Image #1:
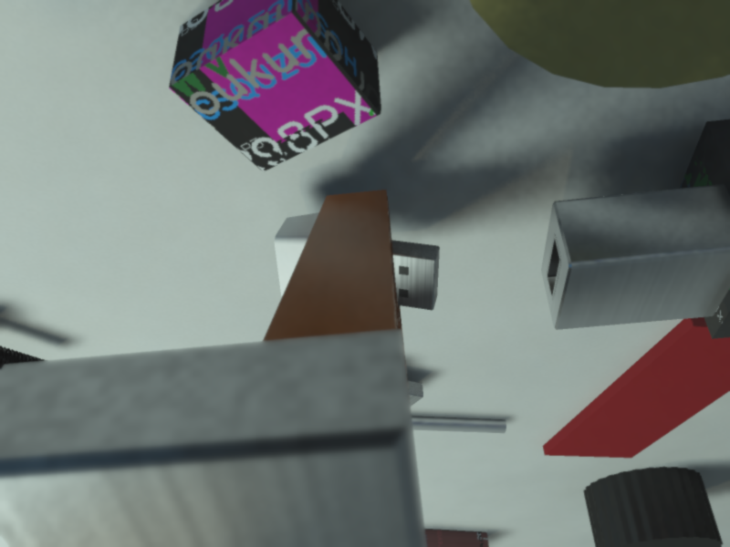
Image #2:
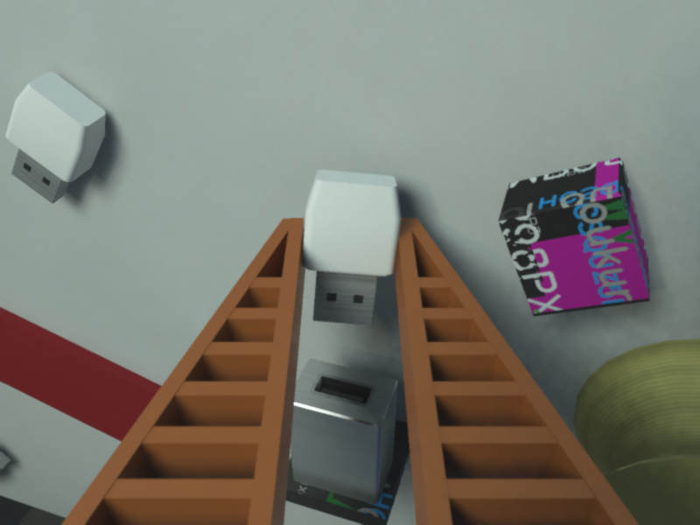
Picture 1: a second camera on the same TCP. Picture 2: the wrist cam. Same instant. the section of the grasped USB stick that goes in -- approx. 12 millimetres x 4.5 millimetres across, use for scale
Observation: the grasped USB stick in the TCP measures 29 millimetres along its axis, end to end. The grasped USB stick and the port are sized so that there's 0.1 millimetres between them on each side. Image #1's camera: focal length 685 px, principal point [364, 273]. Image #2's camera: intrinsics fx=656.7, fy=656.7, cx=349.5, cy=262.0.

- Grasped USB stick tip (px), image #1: [436, 278]
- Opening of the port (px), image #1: [553, 268]
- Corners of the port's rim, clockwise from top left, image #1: [554, 237], [560, 259], [552, 297], [547, 276]
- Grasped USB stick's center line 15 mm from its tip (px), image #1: [357, 268]
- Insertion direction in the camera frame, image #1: [0.99, -0.10, -0.07]
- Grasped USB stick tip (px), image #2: [342, 318]
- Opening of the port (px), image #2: [343, 389]
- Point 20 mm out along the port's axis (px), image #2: [342, 323]
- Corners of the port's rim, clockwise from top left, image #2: [321, 375], [372, 388], [366, 404], [313, 390]
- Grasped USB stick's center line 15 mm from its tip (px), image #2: [349, 250]
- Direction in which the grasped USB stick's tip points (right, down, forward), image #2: [-0.09, 0.92, 0.38]
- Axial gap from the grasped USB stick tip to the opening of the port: 21.2 mm
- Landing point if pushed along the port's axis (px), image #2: [343, 389]
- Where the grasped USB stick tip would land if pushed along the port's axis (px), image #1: [553, 267]
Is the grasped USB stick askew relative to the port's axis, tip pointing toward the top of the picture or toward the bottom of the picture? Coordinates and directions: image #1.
Down
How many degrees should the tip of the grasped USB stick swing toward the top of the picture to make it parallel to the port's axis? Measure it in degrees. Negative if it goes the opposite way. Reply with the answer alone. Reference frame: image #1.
13
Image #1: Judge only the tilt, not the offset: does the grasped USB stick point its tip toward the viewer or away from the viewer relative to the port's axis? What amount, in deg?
8 deg toward
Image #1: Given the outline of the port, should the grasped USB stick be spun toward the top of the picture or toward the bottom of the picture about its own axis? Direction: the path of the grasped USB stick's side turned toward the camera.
Down
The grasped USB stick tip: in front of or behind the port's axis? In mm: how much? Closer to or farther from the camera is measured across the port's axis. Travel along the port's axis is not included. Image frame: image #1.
0.0 mm
